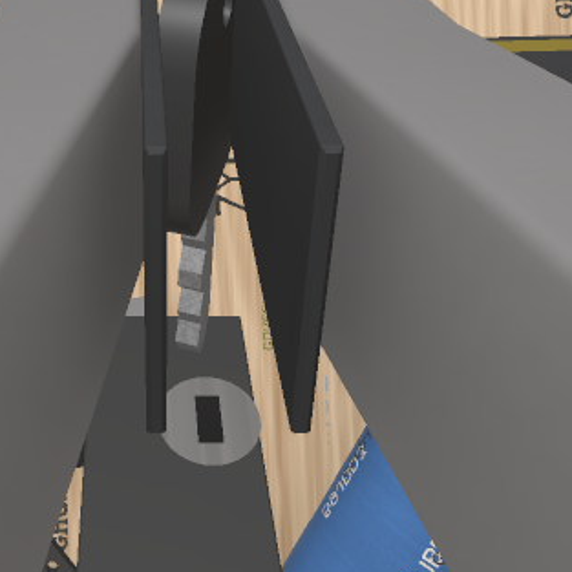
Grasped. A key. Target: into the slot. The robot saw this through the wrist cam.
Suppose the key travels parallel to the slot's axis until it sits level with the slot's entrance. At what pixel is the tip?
(189, 412)
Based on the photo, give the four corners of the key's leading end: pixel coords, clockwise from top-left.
(183, 336), (204, 341), (200, 352), (179, 347)
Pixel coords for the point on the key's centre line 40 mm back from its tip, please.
(208, 15)
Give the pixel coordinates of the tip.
(191, 344)
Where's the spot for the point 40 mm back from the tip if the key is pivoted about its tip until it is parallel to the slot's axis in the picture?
(199, 16)
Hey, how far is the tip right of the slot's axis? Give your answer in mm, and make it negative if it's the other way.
-2.3
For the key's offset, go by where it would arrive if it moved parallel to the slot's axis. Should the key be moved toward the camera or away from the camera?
toward the camera
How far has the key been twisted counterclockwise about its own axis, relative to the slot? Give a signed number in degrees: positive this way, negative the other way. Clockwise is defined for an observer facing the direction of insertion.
-17
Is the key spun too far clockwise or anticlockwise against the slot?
clockwise
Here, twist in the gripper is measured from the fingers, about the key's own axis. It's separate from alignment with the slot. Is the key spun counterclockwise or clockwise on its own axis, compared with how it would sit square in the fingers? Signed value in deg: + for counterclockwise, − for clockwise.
-17
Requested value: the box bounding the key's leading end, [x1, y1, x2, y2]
[179, 336, 204, 352]
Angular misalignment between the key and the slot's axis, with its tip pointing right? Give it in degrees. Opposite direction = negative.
-1
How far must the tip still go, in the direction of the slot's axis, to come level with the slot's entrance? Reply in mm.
10.9 mm
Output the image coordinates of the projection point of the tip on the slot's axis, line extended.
(211, 350)
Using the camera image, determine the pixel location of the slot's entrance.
(208, 418)
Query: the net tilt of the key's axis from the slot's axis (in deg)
1°
